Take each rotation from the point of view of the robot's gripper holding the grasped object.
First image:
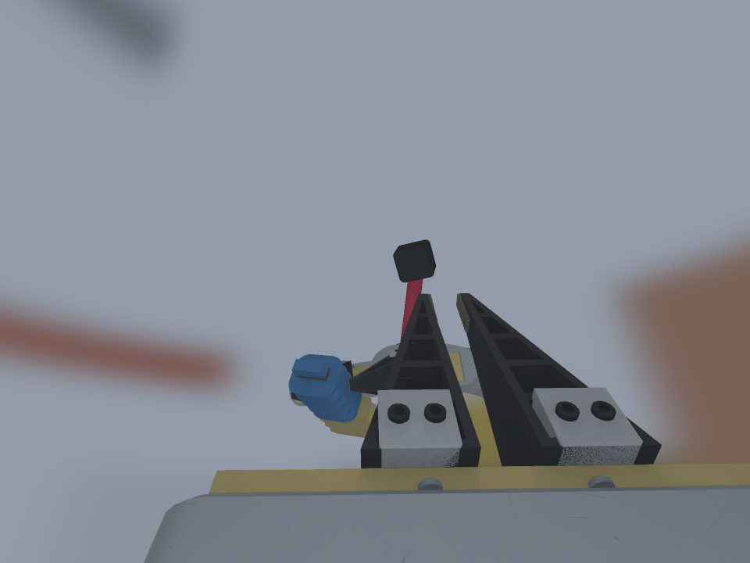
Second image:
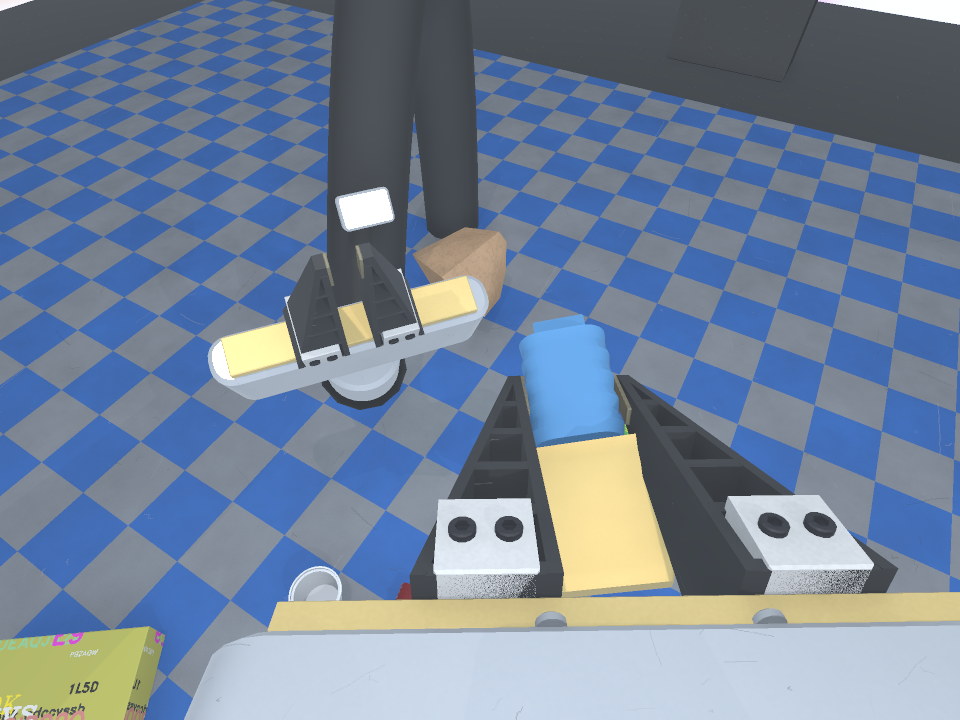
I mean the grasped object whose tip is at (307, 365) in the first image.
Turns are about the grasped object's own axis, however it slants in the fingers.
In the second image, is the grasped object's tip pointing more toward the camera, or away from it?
away
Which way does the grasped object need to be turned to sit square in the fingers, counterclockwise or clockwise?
clockwise
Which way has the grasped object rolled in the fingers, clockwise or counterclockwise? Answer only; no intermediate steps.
counterclockwise
